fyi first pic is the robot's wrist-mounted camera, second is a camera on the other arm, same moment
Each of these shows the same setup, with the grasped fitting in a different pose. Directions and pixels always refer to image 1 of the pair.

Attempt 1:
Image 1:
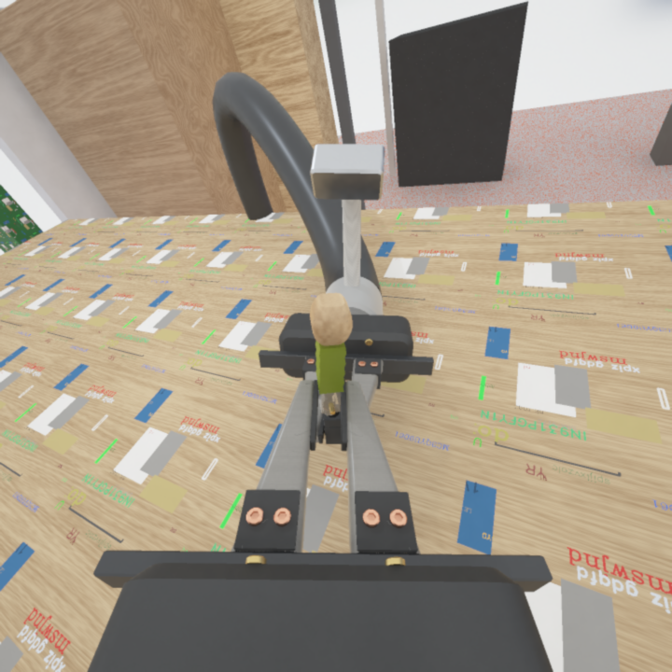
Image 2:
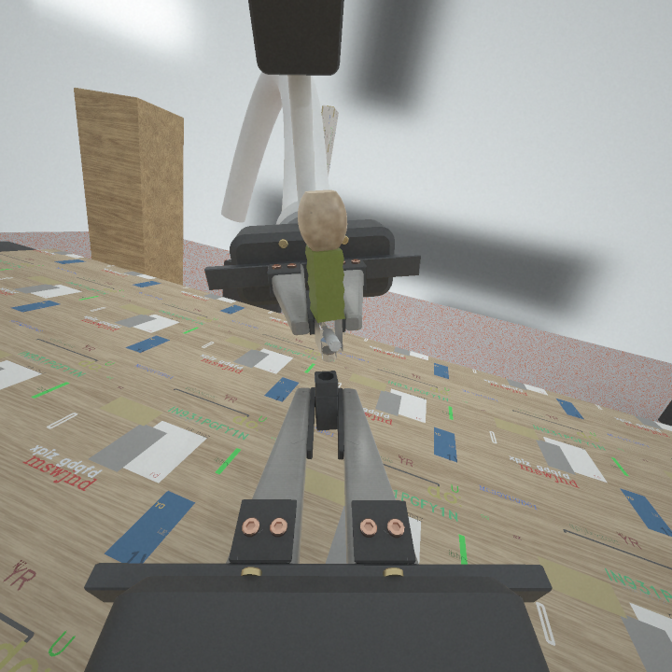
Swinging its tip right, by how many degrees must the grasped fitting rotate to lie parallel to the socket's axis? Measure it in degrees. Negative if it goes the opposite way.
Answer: 3
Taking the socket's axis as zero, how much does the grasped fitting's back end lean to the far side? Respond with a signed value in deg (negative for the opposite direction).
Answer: 4
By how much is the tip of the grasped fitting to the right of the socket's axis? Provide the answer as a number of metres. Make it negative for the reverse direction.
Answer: -0.0019
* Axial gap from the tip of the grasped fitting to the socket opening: 0.0063 m

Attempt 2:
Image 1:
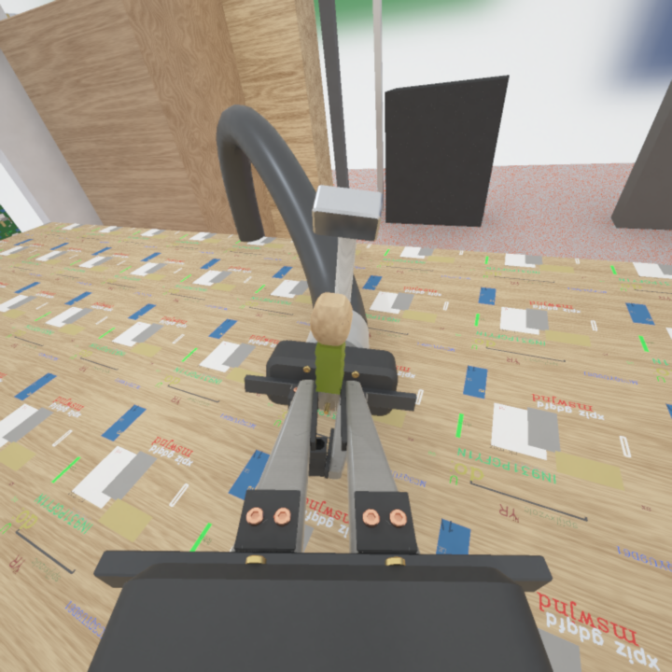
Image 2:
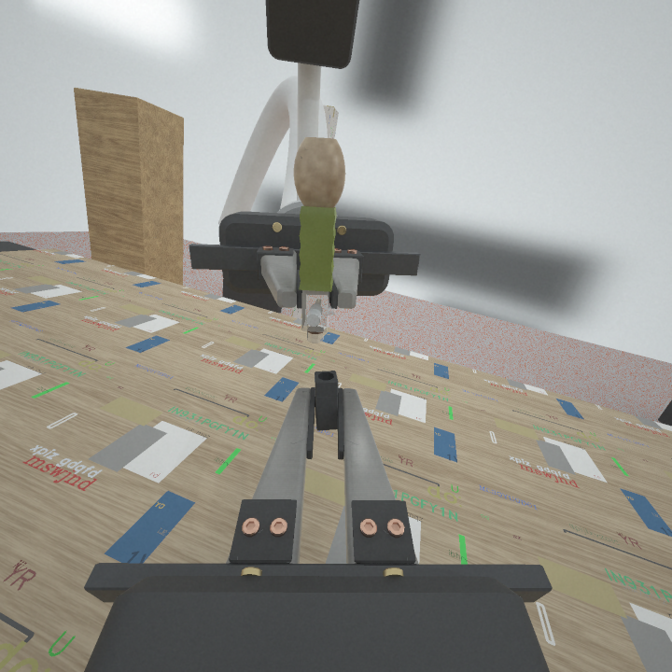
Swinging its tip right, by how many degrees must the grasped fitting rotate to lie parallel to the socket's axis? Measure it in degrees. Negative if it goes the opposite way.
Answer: -3
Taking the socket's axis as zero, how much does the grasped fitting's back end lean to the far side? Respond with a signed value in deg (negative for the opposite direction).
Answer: 0
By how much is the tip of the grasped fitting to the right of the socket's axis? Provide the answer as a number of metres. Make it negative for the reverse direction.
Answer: 0.0041
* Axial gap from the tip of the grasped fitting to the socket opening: 0.0192 m

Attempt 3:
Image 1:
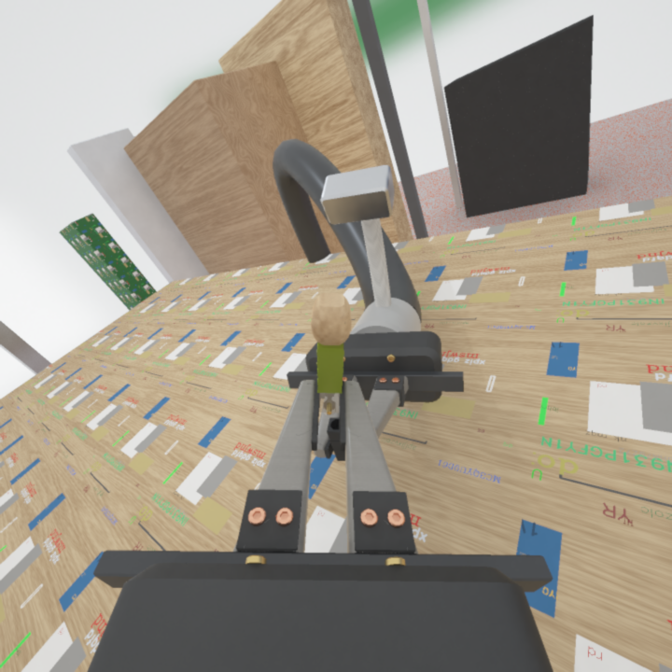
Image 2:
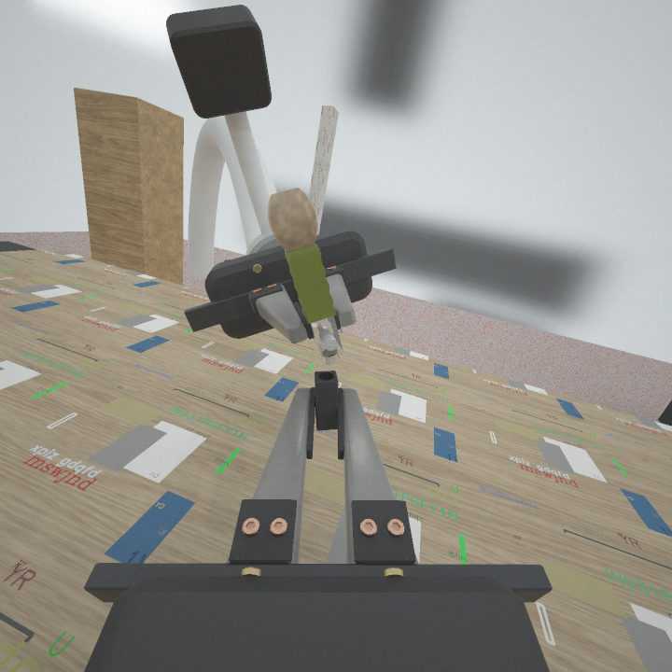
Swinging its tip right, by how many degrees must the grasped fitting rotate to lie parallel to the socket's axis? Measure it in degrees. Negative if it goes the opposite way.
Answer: 12
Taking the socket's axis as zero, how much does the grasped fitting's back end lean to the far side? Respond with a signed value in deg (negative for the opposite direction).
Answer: -7
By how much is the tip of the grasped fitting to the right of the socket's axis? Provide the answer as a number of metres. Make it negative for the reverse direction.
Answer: -0.0014
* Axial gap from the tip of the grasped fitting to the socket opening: 0.0078 m

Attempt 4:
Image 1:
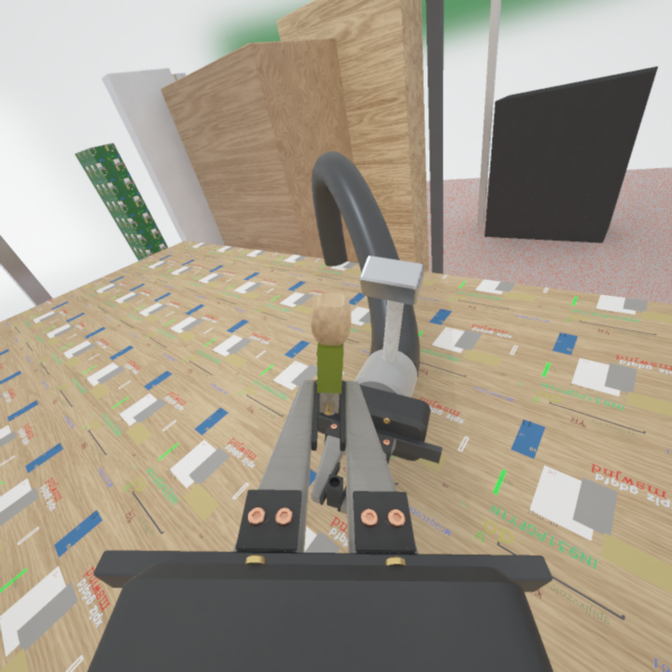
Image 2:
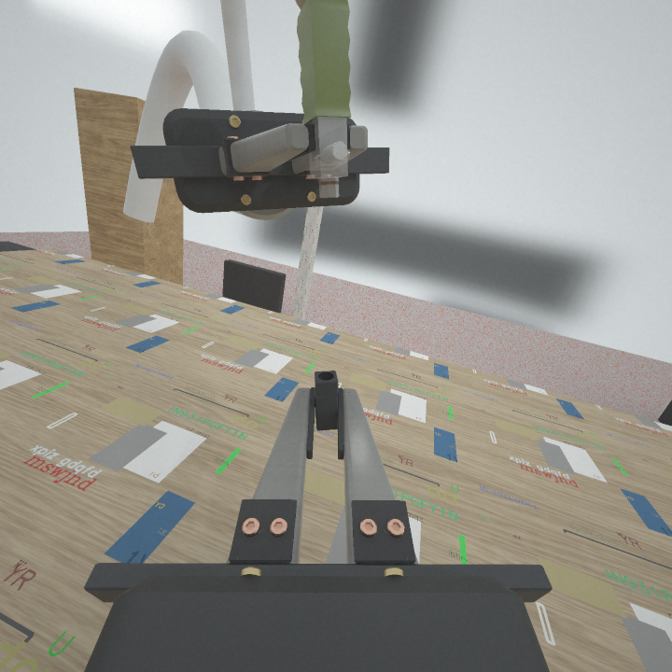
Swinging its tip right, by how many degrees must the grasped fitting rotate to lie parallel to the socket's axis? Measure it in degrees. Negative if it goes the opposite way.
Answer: 2
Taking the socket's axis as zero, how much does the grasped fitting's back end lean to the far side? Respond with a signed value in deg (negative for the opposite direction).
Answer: -1
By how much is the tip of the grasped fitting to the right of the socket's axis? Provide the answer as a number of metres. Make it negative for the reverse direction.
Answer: -0.0012
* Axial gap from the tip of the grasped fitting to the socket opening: 0.0669 m
